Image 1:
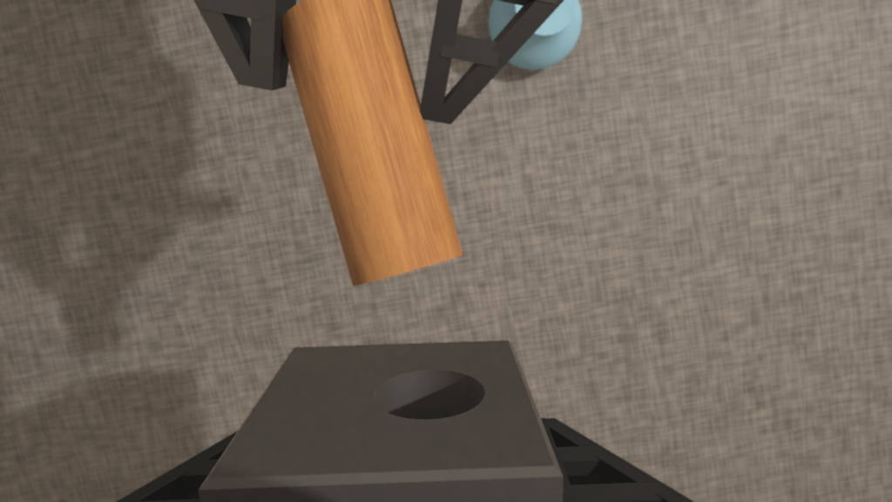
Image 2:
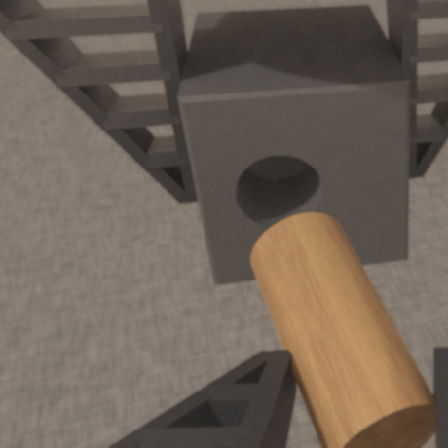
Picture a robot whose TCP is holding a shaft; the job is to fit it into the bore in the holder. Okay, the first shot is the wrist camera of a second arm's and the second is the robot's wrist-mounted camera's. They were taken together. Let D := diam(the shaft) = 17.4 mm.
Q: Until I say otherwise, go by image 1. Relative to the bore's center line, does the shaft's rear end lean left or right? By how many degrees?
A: left, 14 degrees

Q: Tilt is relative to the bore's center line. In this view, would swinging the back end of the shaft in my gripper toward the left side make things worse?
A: Yes

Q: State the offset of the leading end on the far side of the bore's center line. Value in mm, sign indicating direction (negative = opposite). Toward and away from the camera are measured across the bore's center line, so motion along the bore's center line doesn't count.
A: -0.4

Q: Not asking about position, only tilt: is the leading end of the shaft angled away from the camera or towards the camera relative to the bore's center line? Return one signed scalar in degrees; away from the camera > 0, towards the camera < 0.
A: -12
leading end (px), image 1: (408, 270)
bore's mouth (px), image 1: (429, 392)
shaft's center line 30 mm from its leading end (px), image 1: (354, 81)
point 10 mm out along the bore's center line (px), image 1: (427, 333)
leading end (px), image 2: (298, 248)
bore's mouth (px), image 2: (279, 192)
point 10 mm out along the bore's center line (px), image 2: (281, 219)
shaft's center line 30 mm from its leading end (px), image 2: (361, 384)
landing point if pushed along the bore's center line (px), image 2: (292, 189)
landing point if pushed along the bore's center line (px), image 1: (413, 394)

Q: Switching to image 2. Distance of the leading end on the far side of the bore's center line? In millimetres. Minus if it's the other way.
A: -0.5
